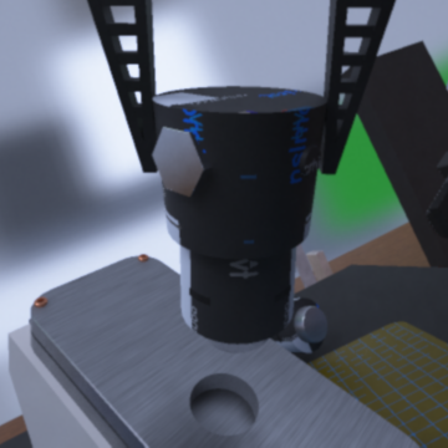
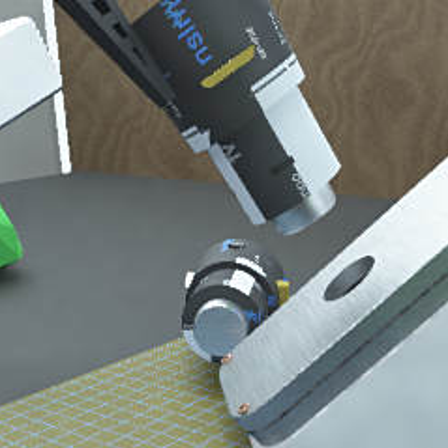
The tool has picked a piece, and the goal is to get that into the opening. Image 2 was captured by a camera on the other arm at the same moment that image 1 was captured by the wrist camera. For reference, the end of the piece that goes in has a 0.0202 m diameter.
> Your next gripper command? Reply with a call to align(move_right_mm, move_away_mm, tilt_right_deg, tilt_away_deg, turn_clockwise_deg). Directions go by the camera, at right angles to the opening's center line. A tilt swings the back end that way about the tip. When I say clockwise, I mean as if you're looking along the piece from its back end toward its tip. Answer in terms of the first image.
align(0.3, -3.3, 8, -2, 0)
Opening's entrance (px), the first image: x=224, y=402
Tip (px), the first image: x=237, y=328
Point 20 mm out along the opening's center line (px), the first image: x=234, y=348
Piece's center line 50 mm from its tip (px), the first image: x=239, y=160
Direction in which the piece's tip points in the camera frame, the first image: [-0.01, 0.96, 0.27]
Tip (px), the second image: x=308, y=217
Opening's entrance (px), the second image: x=348, y=278
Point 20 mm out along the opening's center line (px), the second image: x=310, y=230
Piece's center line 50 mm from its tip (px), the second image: x=213, y=54
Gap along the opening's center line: 24.0 mm
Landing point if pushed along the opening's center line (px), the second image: x=355, y=276
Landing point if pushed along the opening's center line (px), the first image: x=225, y=392

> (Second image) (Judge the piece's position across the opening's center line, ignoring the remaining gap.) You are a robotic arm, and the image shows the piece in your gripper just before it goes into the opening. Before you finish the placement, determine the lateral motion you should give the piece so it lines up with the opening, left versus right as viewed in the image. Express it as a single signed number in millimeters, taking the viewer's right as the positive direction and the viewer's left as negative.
-2.1 mm

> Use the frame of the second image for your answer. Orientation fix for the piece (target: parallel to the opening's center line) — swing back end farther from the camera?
No

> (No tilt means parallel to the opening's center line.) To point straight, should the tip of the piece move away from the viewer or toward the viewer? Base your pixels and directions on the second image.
away
